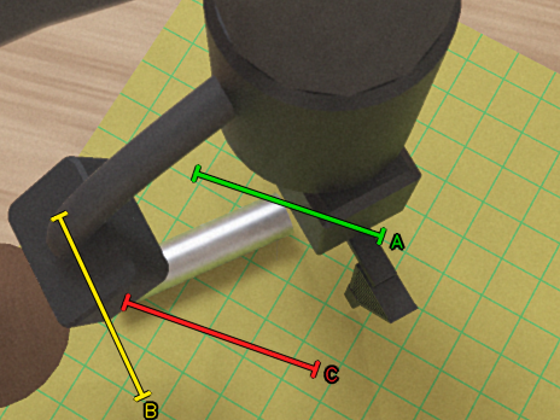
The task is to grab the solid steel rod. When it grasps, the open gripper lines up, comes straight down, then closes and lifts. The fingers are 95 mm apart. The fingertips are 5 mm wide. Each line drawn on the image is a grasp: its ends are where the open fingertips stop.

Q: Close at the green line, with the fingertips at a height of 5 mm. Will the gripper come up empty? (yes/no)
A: yes
